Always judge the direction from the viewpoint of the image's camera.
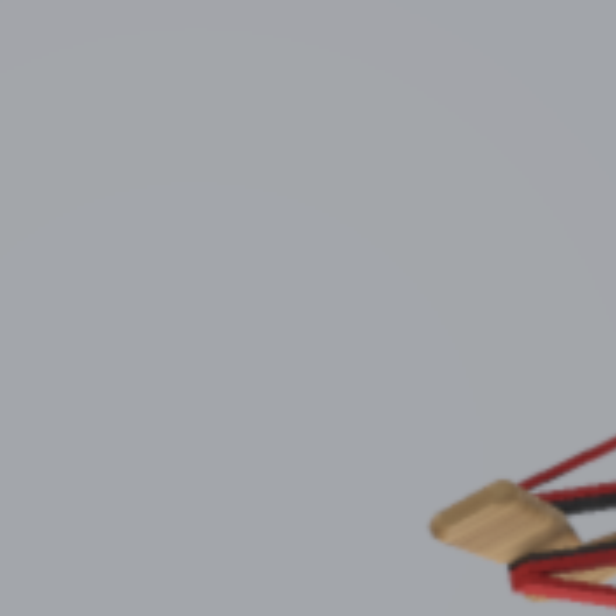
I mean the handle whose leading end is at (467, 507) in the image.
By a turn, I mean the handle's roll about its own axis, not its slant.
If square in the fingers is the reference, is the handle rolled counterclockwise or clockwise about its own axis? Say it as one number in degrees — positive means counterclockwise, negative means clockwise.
+16
